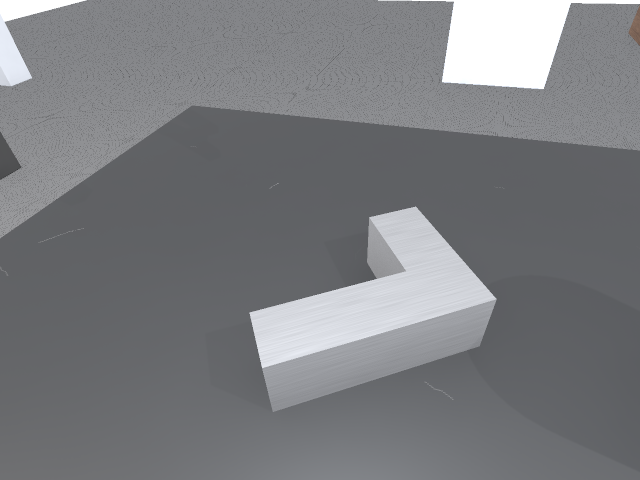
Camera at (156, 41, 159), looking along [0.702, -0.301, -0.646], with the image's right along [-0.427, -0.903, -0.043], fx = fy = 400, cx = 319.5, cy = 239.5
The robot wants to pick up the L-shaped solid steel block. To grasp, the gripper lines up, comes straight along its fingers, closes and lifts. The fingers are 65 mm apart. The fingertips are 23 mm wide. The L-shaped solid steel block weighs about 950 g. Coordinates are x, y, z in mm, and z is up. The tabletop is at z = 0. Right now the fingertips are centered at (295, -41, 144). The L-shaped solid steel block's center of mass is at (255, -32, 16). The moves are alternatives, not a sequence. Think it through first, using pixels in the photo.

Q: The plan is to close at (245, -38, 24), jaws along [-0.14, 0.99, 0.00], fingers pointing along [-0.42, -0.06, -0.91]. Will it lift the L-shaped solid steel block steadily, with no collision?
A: Open fingertips: (350, 340) and (462, 273)
Their height above the table: 24 mm
Way in: a finger hits the L-shaped solid steel block at (314, 309).
Answer: No

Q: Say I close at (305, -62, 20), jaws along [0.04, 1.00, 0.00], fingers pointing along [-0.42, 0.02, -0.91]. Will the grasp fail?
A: Open fingertips: (328, 237) and (429, 205)
Their height above the table: 20 mm
Way in: clear.
The fingers overlap it by 5 mm from their tips.
They meet a corner or a slope.
That's too steep for friction to hold.
Answer: Yes.
